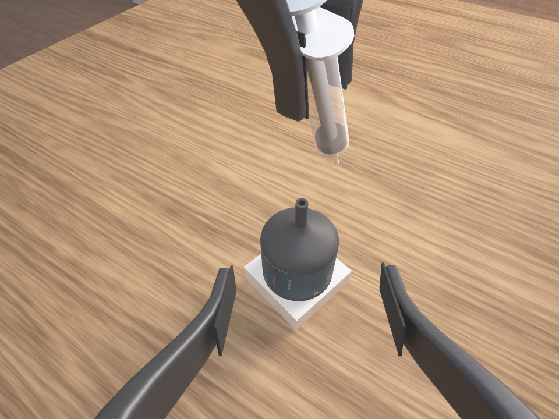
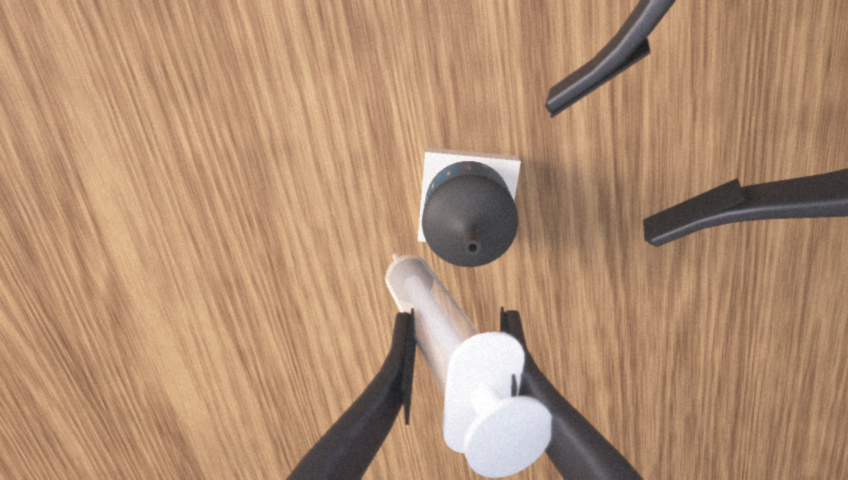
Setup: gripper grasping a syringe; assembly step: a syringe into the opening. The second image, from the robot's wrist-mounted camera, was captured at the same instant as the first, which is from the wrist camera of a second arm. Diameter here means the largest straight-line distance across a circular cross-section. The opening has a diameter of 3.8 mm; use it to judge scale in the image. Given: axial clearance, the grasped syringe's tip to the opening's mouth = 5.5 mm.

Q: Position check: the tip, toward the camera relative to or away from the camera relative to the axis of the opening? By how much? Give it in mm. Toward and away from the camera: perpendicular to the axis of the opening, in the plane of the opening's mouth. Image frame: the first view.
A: Away, 28.7 mm
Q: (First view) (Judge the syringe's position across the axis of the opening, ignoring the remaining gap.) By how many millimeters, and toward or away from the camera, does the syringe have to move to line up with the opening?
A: 28.7 mm toward the camera.
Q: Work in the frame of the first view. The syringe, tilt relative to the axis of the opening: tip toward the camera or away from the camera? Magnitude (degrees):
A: Away, 16°
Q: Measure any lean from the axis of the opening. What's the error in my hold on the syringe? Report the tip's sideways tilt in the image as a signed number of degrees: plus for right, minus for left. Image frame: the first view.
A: 12°
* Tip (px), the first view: (336, 162)
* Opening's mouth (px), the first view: (301, 203)
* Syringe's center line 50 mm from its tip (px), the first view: (324, 106)
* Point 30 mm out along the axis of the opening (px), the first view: (304, 162)
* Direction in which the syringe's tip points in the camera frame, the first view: [0.24, 0.41, 0.88]
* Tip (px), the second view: (395, 256)
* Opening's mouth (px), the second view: (472, 247)
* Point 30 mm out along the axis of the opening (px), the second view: (476, 277)
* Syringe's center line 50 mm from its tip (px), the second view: (431, 313)
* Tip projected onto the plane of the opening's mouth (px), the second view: (397, 251)
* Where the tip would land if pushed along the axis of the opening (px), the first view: (335, 169)
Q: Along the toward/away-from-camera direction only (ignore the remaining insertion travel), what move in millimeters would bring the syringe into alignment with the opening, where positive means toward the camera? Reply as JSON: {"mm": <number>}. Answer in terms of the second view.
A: {"mm": 4.7}
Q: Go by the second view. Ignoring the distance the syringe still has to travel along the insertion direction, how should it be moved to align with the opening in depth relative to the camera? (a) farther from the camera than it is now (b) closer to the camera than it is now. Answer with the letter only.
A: b
